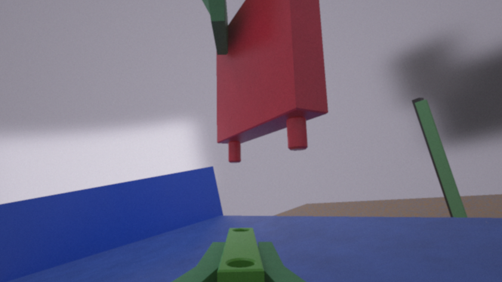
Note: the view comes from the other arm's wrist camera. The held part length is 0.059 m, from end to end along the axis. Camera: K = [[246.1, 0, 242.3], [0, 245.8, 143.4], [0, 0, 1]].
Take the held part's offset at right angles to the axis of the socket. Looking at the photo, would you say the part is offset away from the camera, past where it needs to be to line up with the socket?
Yes
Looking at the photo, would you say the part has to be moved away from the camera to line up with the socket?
No
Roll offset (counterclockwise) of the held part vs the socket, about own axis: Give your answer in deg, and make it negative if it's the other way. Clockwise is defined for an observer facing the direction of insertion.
26
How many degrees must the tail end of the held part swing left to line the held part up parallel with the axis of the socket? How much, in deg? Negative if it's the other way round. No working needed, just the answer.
0
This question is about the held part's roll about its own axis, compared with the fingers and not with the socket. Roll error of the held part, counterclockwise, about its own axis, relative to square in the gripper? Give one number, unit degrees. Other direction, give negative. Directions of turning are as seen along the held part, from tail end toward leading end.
26
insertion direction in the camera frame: [0.02, 0.99, -0.16]
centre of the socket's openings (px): (240, 241)
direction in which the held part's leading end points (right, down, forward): [0.02, 0.99, -0.16]
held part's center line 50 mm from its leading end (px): (255, 28)
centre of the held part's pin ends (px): (259, 157)
